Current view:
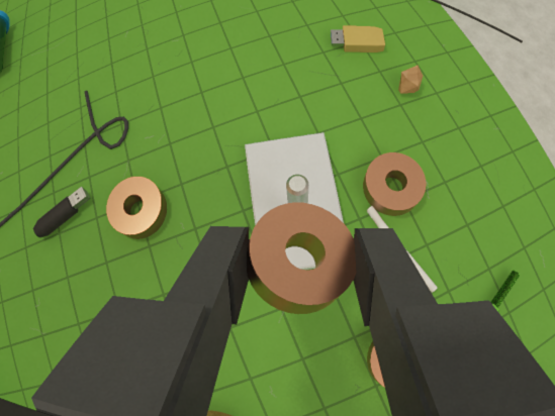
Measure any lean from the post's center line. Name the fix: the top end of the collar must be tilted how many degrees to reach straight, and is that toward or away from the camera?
13 degrees toward the camera
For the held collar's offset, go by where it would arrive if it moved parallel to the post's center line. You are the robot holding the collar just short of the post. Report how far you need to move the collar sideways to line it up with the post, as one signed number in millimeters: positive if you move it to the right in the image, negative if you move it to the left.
+1.1 mm
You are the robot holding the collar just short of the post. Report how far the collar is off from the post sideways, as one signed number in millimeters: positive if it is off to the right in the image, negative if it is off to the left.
-1.1 mm
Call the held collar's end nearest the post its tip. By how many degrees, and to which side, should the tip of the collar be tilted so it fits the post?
15° to the right
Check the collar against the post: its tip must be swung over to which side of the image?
Right
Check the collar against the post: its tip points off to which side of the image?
Left
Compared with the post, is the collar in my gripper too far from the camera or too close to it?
It's too close to the camera.
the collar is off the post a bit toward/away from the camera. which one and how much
toward, 36.4 mm
